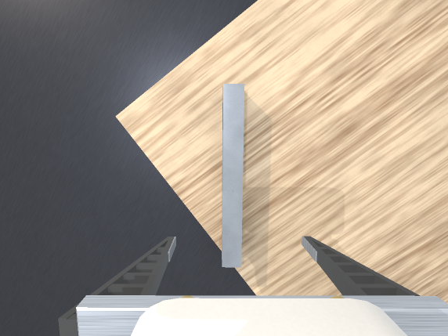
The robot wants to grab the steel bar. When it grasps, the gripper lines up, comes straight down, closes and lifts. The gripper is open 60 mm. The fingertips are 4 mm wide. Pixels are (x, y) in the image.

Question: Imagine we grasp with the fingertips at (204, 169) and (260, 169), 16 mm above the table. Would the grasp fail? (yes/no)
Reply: no
